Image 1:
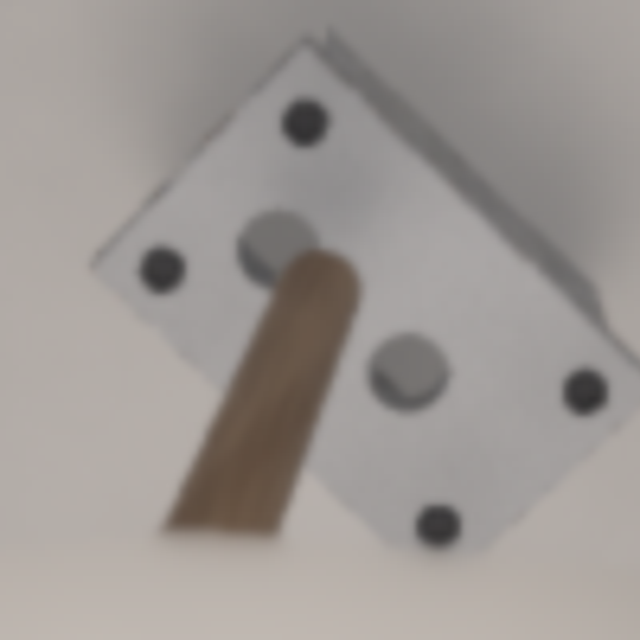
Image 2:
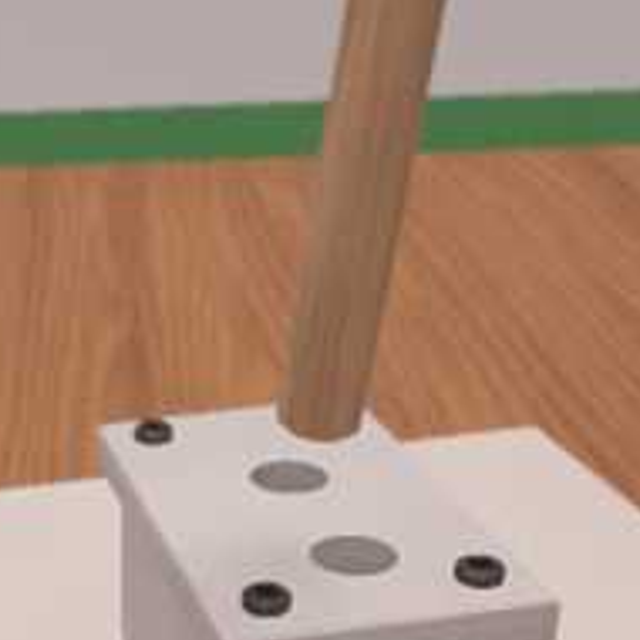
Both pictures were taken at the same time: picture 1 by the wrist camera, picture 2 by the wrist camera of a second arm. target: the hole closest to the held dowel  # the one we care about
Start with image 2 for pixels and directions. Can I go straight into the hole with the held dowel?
No. Tilt the held dowel's tail end 6° left, pivoting on its leading end. Move the held dowel 4.3 mm right and 2.3 mm toward the camera. Then guide it straight in.
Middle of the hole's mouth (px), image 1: (278, 250)
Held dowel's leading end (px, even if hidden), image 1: (321, 287)
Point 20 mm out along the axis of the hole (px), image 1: (266, 305)
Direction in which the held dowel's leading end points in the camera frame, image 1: [0.19, -0.42, 0.89]
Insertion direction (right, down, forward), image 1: [0.09, -0.37, 0.93]
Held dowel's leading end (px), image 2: (316, 429)
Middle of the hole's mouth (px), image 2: (353, 555)
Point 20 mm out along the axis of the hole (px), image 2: (368, 362)
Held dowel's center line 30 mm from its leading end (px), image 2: (375, 109)
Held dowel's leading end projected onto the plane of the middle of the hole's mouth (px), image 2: (310, 541)
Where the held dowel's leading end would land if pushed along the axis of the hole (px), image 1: (325, 254)
